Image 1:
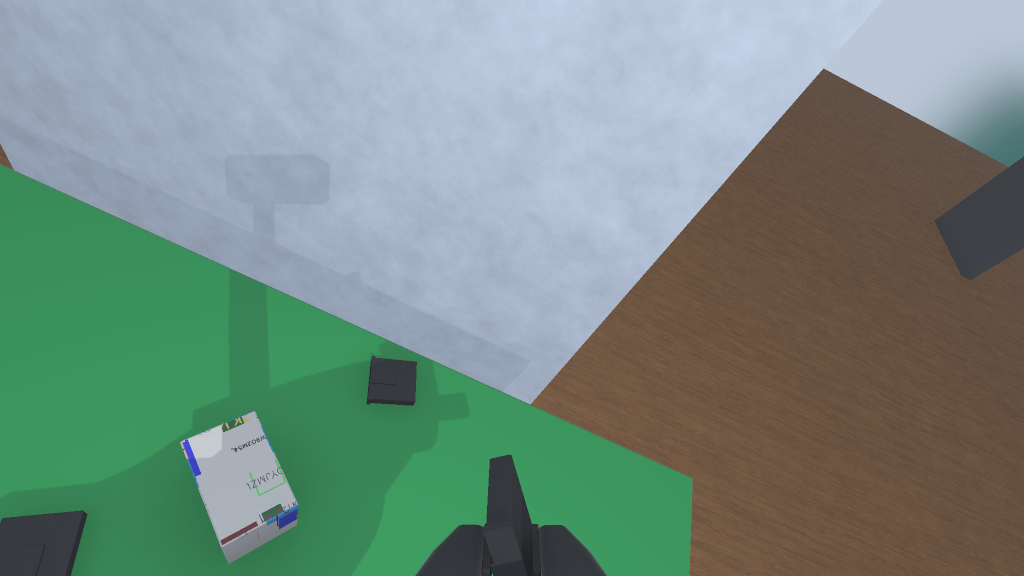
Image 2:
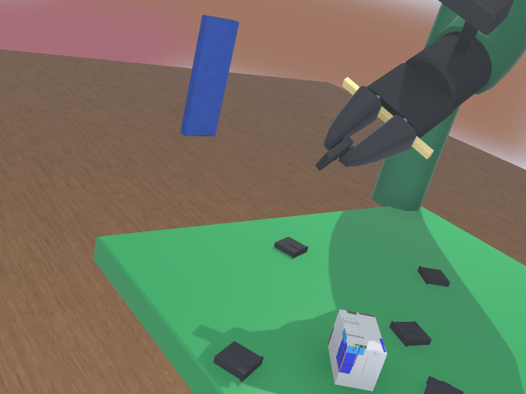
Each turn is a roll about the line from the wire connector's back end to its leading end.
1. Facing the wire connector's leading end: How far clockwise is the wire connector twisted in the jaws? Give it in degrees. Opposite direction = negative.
14.0
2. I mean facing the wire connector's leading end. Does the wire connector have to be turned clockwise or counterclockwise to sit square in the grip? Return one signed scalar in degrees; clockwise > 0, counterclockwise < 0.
-14.0
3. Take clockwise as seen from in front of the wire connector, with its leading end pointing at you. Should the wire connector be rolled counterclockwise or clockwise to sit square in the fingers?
Counterclockwise
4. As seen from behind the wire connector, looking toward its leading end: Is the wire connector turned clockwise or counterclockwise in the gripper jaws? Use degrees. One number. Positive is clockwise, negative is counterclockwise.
-14.0
